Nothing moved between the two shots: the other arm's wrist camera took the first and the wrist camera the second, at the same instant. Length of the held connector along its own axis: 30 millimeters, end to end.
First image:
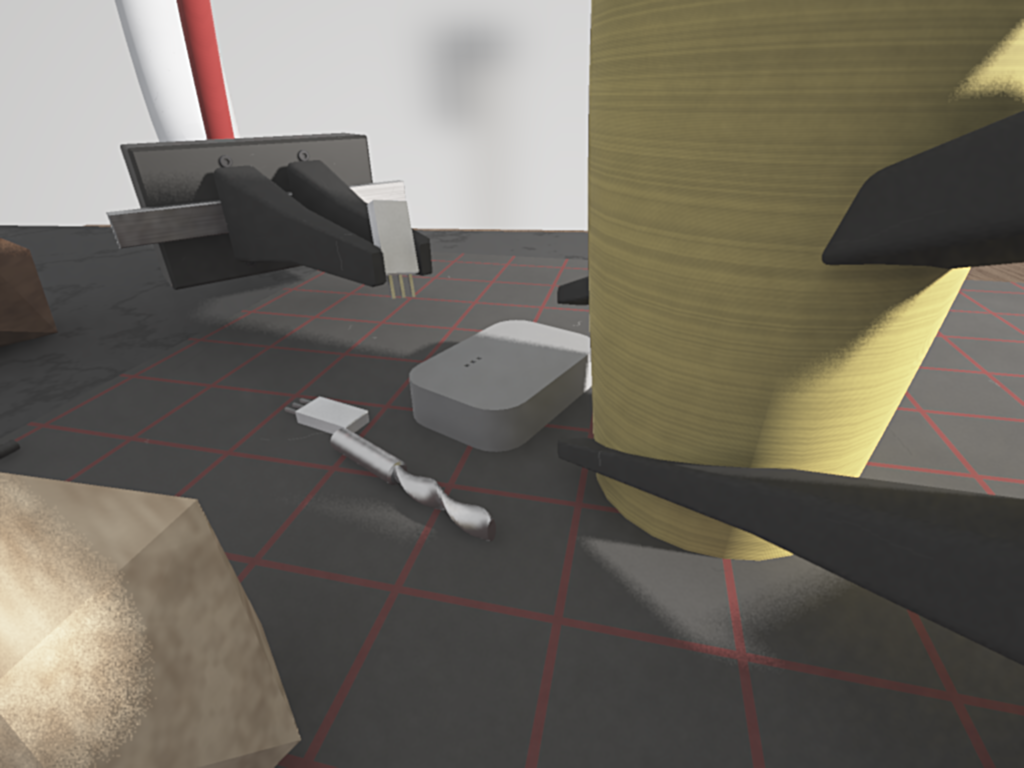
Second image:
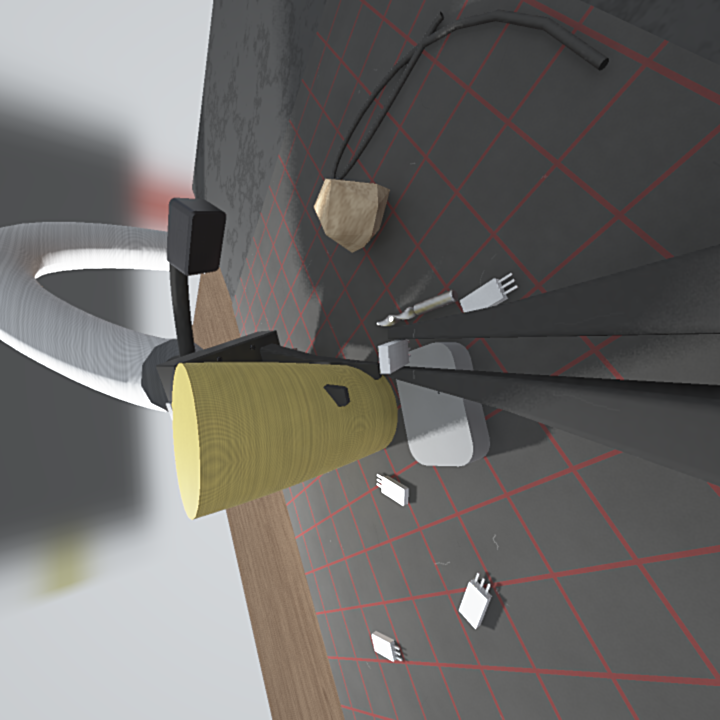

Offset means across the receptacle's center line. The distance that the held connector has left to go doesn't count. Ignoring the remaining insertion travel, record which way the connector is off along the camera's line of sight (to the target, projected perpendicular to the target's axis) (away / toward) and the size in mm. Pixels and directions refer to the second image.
Toward, 8 mm
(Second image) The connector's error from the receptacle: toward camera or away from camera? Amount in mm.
Toward camera, 8 mm.
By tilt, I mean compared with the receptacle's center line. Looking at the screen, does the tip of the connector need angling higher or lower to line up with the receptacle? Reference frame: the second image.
Lower
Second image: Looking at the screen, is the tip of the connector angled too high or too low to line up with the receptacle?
Too high
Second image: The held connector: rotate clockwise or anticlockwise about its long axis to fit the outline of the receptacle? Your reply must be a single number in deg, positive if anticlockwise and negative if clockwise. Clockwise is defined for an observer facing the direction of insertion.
16
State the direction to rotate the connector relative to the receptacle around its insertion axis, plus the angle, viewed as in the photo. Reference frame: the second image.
counterclockwise, 16°
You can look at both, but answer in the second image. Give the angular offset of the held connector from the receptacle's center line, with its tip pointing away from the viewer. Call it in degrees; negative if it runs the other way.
22
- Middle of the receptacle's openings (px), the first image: (473, 361)
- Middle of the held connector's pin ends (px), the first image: (403, 297)
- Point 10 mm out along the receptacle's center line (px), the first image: (471, 336)
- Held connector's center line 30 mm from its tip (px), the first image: (387, 202)
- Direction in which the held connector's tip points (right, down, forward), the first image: [0.15, 0.98, 0.09]
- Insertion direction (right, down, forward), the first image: [0.01, 0.88, 0.48]
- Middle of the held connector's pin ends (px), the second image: (409, 348)
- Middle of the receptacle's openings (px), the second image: (437, 386)
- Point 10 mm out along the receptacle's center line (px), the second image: (425, 388)
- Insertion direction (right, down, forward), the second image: [0.79, -0.04, 0.61]
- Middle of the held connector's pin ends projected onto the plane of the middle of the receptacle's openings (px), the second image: (445, 347)
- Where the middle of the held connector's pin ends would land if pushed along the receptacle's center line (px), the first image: (412, 374)
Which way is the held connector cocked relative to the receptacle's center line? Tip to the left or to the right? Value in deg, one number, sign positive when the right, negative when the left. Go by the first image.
5
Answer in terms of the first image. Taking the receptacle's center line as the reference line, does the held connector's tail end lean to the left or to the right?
Left
